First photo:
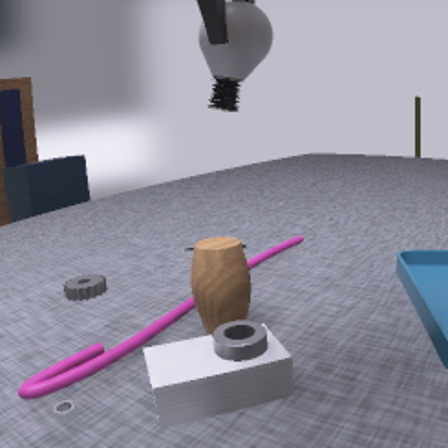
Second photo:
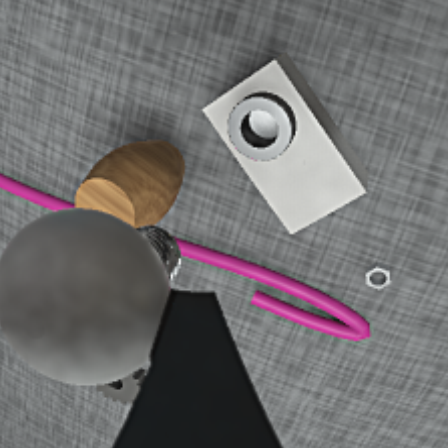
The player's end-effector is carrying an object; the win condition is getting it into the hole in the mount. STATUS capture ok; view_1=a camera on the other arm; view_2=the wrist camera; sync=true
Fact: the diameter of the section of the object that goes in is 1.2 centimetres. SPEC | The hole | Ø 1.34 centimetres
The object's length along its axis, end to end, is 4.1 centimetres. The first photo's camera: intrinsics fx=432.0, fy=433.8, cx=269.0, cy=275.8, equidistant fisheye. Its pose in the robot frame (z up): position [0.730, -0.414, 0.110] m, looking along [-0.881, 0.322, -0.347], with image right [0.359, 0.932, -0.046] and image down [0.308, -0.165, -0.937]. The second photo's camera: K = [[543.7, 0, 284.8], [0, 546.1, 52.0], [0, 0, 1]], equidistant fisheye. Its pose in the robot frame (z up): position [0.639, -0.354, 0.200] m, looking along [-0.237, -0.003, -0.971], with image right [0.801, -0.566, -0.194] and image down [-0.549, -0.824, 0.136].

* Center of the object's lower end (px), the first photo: x=222, y=109
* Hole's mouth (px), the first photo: x=239, y=332
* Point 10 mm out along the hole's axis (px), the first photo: x=237, y=310
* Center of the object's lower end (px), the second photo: x=153, y=253
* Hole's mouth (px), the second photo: x=259, y=129
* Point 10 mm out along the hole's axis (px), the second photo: x=251, y=137
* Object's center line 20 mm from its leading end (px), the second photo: x=105, y=283
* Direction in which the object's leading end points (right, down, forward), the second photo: [0.16, 0.10, 0.98]
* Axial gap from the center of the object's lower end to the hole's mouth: 89.3 mm
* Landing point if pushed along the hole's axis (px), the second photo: x=262, y=129
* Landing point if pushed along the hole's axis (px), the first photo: x=238, y=333
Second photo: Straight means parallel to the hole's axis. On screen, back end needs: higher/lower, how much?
Lower, 14°
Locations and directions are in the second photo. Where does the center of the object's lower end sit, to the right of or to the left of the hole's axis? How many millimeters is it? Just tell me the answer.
1.1 mm right
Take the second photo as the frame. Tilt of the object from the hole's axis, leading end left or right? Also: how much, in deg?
2° left
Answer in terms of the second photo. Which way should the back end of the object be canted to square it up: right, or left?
It should be canted left.
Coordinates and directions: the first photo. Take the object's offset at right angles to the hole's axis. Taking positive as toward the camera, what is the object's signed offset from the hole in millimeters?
+1.1 mm
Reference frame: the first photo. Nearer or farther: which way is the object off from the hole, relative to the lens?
Nearer
